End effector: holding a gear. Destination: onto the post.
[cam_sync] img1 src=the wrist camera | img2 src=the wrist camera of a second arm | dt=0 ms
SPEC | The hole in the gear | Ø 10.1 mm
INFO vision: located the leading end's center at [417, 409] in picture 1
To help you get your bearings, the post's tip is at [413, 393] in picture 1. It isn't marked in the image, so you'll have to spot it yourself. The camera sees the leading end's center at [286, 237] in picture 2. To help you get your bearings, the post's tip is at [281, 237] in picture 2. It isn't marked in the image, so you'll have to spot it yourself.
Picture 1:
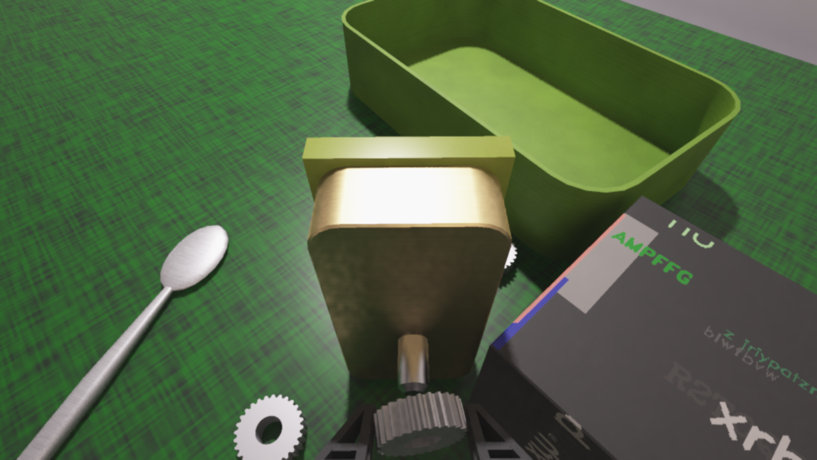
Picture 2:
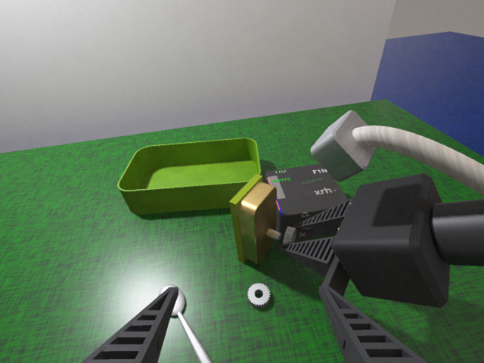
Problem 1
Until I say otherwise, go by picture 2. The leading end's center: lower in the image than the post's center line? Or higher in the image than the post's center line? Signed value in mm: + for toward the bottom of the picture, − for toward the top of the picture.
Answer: -2.6

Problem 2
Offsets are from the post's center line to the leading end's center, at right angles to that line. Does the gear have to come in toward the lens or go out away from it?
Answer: out

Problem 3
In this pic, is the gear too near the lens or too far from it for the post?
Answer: Too near

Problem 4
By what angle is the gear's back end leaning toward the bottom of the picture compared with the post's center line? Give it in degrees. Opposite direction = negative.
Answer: -9.3

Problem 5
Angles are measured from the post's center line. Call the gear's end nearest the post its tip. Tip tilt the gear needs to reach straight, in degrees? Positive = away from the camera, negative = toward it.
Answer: +3.6°

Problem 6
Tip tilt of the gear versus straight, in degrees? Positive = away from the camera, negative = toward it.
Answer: -3.6°

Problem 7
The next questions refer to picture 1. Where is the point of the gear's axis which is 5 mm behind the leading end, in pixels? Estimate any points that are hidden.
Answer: [420, 428]

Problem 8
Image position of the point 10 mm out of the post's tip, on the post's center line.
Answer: [414, 429]

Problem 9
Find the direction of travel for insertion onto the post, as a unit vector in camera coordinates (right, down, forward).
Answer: [-0.01, -0.78, 0.63]

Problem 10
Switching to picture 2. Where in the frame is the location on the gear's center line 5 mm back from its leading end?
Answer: [290, 238]

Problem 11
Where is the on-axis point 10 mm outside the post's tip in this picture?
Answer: [289, 241]

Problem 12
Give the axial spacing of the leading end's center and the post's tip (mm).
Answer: 5.4 mm

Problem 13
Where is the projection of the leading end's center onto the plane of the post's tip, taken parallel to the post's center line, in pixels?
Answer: [281, 235]

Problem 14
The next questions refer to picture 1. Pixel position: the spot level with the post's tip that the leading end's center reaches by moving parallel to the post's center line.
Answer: [416, 390]
